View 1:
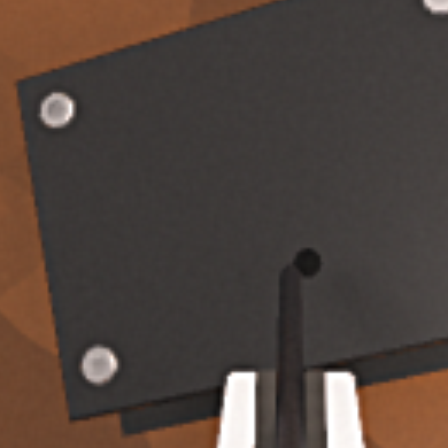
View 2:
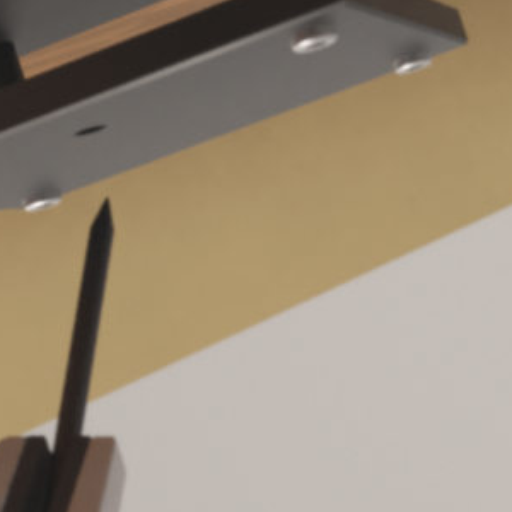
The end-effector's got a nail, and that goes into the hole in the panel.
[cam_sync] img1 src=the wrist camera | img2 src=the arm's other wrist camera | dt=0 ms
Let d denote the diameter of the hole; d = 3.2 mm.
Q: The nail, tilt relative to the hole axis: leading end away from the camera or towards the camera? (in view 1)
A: Away
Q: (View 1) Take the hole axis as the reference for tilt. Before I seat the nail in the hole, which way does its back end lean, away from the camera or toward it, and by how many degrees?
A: Toward the camera, by 24.3 degrees.
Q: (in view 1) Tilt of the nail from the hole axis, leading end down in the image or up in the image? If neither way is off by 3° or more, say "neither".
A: Up
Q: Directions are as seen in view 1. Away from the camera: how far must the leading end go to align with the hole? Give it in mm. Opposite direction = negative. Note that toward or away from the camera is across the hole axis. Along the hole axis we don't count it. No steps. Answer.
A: +0.5
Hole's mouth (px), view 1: x=307, y=263
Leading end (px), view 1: x=290, y=264
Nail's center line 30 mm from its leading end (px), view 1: x=290, y=411
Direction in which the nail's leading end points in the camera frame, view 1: [0.00, -0.35, 0.94]
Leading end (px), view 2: x=107, y=198
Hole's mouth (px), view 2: x=90, y=130
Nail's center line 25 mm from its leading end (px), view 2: x=67, y=441
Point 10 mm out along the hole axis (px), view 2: x=122, y=228
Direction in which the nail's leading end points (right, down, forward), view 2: [0.00, -0.88, 0.47]
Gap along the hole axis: 6.8 mm
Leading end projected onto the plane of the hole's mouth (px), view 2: x=85, y=131
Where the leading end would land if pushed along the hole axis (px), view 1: x=310, y=268
